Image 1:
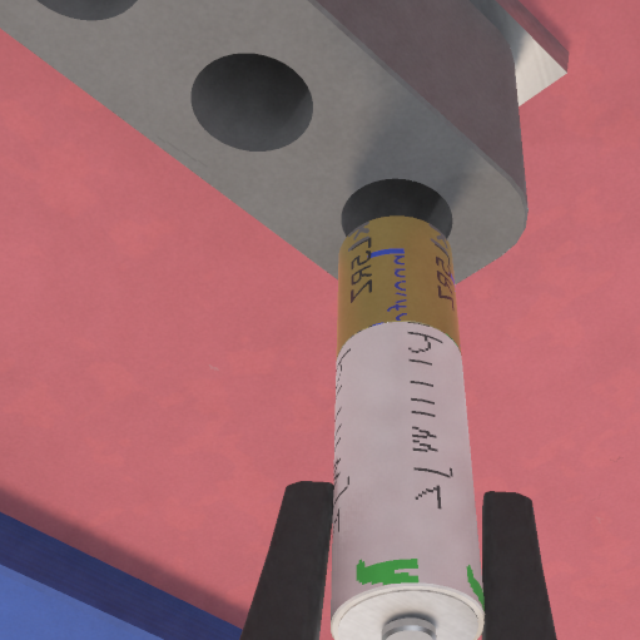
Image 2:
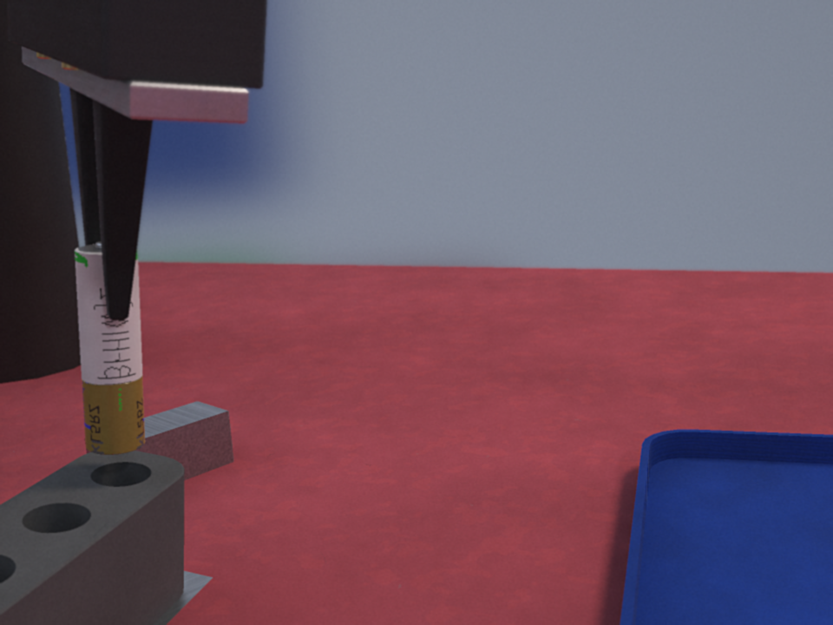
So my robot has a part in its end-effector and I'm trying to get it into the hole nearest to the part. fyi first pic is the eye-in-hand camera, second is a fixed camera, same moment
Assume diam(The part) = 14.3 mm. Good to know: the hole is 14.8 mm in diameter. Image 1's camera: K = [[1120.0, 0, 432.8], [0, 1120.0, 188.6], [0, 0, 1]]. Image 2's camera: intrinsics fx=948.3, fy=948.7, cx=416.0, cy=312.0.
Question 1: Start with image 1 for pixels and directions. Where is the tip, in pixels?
[395, 256]
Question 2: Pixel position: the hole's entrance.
[396, 221]
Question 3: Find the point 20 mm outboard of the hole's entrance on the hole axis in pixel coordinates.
[392, 334]
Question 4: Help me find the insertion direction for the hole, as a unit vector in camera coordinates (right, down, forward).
[0.00, -0.65, 0.76]
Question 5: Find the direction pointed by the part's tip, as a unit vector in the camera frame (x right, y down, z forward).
[-0.05, -0.64, 0.77]
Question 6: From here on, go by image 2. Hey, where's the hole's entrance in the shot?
[121, 474]
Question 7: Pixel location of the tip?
[115, 445]
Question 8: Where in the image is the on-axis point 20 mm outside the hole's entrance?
[120, 399]
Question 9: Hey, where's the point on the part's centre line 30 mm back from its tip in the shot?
[110, 329]
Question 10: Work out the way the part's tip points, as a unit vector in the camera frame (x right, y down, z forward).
[-0.03, 0.97, 0.22]
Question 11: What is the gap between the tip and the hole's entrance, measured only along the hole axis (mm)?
8.1 mm
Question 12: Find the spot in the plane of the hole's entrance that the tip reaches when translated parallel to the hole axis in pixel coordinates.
[116, 474]
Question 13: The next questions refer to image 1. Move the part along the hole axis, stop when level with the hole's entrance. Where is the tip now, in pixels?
[397, 214]
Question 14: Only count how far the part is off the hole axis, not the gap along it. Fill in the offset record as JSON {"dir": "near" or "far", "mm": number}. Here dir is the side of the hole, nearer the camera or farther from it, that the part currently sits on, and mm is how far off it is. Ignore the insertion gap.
{"dir": "near", "mm": 1.3}
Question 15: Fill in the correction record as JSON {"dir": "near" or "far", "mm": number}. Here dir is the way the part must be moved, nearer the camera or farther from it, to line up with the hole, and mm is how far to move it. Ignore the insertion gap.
{"dir": "far", "mm": 1.3}
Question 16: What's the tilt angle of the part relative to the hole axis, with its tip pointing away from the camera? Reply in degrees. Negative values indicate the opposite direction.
+1
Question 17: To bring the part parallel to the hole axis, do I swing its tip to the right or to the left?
Right
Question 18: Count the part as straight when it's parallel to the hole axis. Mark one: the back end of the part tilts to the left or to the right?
right
